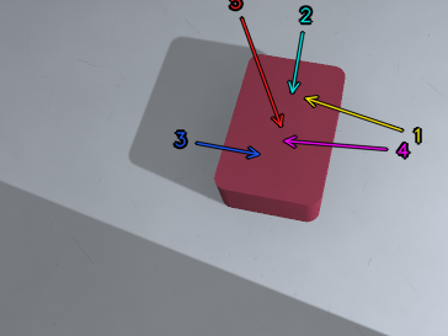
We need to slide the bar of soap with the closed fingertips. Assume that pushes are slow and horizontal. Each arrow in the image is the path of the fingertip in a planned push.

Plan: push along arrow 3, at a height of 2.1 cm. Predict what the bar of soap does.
It slides, and turns counterclockwise by about 20° (seen from above).
